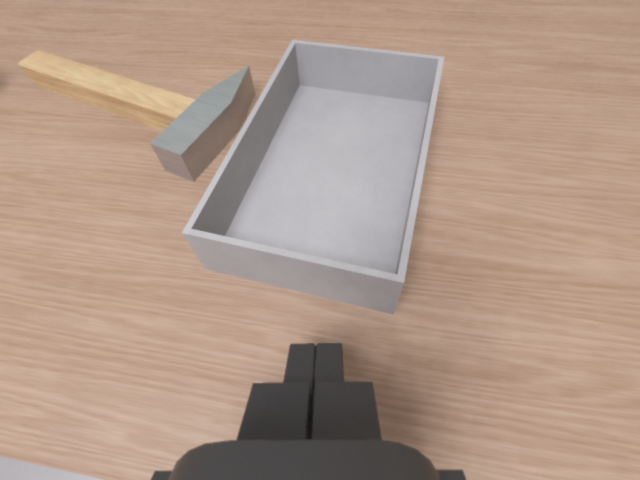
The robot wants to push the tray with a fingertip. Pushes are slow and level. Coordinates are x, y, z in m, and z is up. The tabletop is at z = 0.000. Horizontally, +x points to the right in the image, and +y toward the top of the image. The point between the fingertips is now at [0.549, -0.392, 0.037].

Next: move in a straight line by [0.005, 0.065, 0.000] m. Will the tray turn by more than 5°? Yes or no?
No

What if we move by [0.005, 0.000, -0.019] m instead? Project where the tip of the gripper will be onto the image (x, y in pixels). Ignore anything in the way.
[328, 360]

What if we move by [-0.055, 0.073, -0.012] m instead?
[230, 241]

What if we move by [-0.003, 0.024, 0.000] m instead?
[310, 305]
